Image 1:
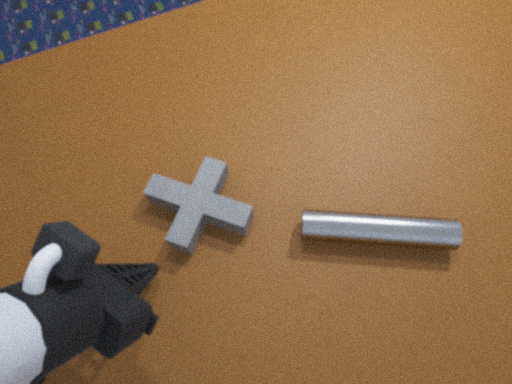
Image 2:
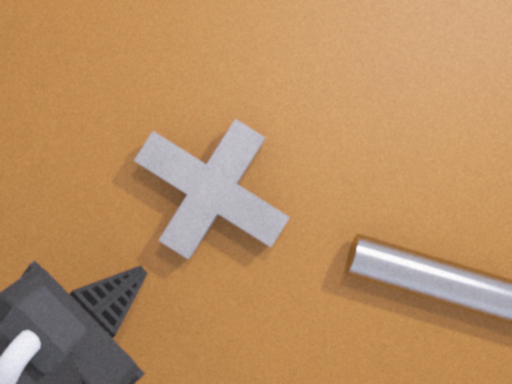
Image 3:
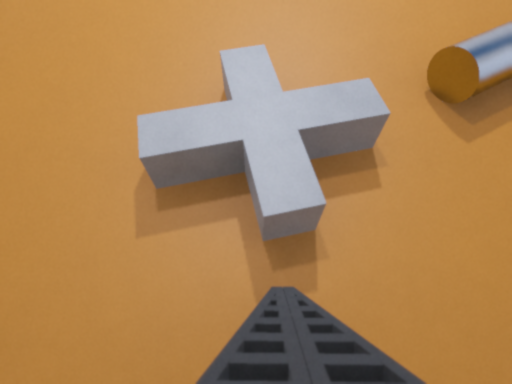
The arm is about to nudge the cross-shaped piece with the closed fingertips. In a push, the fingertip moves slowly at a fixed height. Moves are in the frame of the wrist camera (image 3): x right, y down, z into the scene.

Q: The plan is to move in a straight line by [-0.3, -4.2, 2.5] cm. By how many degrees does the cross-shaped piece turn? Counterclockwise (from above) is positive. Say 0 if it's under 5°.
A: 0
